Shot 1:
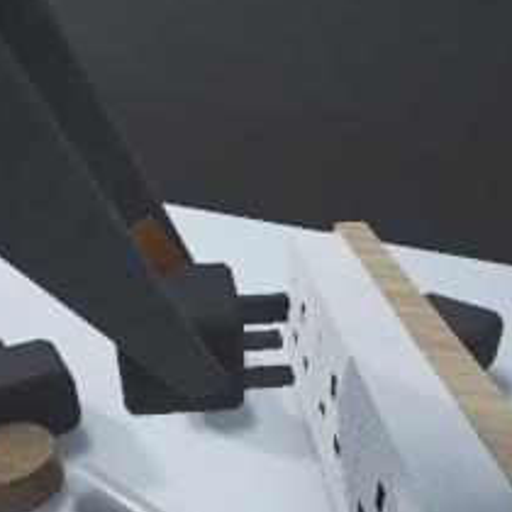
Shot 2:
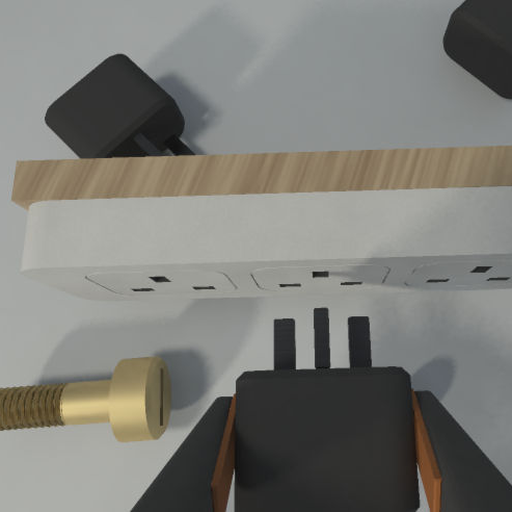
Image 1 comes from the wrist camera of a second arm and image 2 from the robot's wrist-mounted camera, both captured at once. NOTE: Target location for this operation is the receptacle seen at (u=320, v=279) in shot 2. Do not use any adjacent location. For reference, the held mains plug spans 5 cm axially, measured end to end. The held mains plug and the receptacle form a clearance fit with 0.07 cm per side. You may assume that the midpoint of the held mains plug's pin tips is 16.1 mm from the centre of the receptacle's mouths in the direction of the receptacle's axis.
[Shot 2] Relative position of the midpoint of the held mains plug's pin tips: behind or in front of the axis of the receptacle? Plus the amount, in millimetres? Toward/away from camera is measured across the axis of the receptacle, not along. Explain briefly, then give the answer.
Shot 2: leading end at (321, 313), receptacle at (320, 279)
Shot 1: leading end at (287, 329), receptacle at (331, 404)
Let g be the gap along the axis, d the offset away from shot 2's camera, and s the offset to the right in shot 2
s ≈ -0.2 mm
In shot 2 it looks 9.7 mm out along the axis: 0.98 g + 0.2 d = 9.7
In shot 1 it looks -24.1 mm across the axis (down is positive): 0.8 d + 0.6 s = -24.1
Solving: g = 16.0 mm, d = -30.0 mm
Answer: in front, 30.0 mm

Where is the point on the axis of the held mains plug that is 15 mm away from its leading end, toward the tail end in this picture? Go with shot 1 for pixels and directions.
(239, 332)

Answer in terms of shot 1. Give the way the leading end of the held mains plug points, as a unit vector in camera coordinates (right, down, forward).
[0.99, -0.07, 0.09]

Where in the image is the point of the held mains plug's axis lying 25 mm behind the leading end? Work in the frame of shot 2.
(324, 406)

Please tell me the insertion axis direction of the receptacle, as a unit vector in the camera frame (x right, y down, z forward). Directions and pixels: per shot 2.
[-0.03, -0.96, 0.28]

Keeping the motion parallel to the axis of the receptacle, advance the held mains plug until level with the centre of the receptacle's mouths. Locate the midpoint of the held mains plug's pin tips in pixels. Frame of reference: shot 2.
(319, 258)

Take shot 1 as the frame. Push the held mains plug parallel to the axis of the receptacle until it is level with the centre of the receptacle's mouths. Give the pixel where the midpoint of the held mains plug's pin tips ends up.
(338, 326)

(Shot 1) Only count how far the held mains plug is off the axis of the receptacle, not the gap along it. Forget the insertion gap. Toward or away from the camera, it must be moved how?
Away from the camera

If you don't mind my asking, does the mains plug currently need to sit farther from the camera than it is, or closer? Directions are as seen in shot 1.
farther
